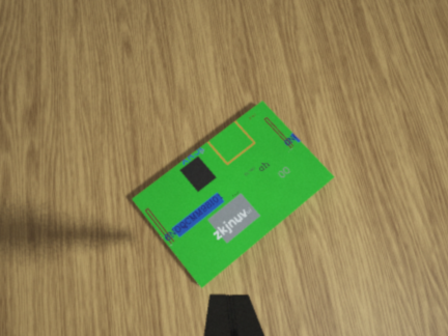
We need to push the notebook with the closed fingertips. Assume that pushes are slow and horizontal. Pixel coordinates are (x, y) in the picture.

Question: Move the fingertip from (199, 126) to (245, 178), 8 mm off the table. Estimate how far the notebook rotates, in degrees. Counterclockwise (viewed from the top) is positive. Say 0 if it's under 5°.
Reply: -23
